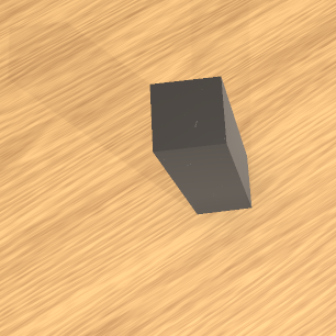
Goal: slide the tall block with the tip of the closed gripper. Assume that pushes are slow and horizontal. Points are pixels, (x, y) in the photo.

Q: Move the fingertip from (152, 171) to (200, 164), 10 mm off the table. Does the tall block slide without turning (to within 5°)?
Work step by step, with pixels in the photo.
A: In the photo, it goes mostly right.
The center of mass is at (207, 154). Projected to the push's height, it's at (220, 180).
The push's line passes above the center of mass.
Pushing right, above the center of mass, turns it clockwise.
Answer: No
